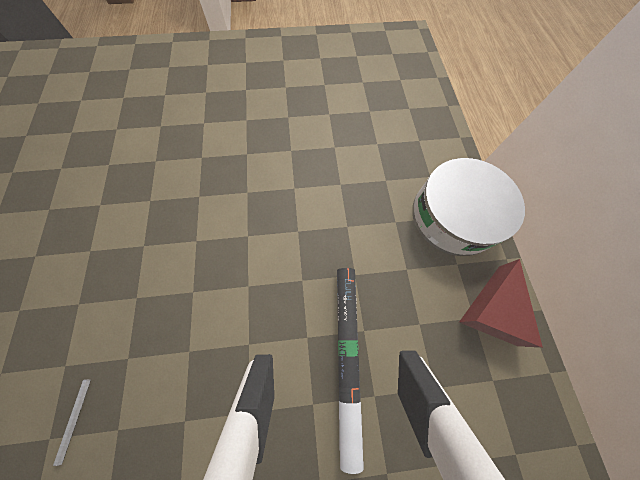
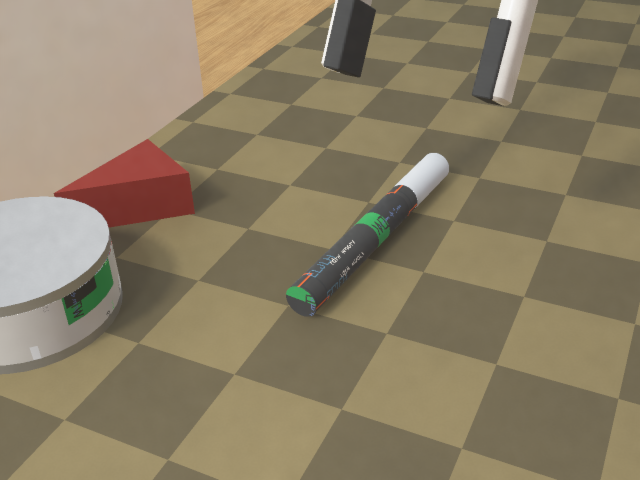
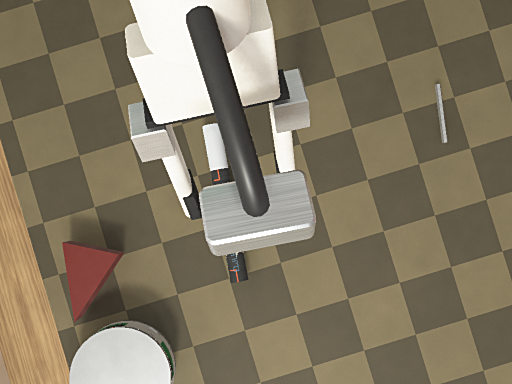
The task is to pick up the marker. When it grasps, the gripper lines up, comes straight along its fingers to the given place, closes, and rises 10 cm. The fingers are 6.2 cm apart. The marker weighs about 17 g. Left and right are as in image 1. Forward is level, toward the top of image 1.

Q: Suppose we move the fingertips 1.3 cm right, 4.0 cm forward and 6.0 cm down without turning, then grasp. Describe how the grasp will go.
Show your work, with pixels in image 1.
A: Open fingertips: [306, 305] and [385, 304]
Their height above the table: 2.6 cm
Way in: clear.
Between the pads: nothing. They close 0.5 cm short of it.
Answer: The fingers miss it, and close on air.
